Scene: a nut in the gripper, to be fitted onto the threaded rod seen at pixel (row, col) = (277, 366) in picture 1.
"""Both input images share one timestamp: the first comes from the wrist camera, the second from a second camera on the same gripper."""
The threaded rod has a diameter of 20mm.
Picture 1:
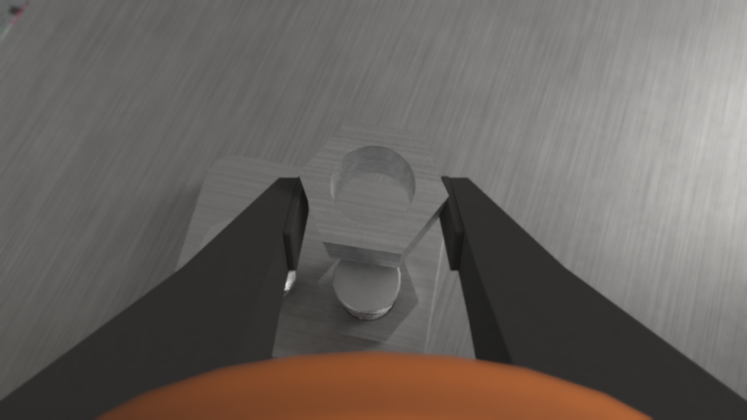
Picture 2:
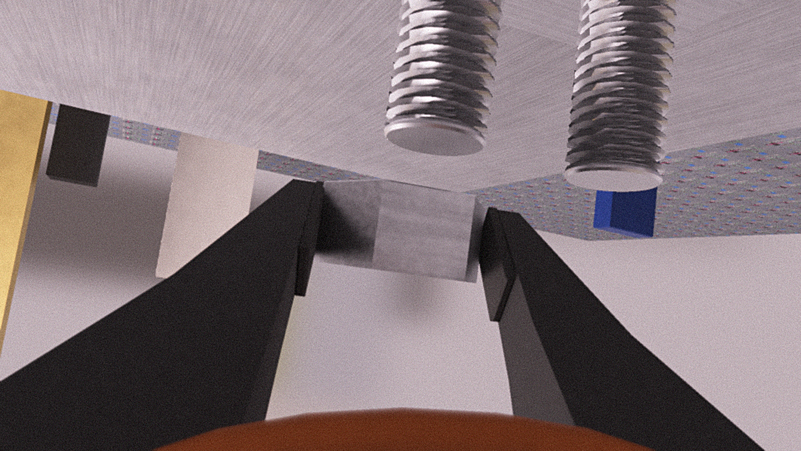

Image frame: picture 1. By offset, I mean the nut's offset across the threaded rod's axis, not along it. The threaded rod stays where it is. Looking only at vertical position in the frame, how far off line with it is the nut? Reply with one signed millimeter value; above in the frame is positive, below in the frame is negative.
+18.7 mm

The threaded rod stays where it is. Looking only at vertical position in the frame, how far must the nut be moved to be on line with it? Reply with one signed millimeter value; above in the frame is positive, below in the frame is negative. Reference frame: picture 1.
-18.7 mm

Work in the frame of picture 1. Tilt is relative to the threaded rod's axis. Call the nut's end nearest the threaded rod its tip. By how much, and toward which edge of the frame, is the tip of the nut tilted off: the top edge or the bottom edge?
2° toward the bottom edge

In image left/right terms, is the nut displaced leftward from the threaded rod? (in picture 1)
No

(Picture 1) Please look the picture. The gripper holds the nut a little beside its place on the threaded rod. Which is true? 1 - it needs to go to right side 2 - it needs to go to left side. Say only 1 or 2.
2
